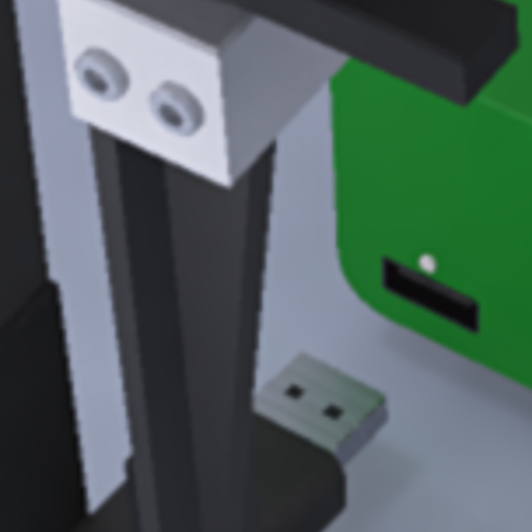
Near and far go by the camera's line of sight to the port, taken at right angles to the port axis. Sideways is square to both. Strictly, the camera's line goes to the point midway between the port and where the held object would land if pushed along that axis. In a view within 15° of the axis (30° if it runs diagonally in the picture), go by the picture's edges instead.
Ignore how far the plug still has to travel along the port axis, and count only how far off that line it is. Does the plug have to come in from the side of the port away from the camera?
Yes
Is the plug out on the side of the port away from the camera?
Yes
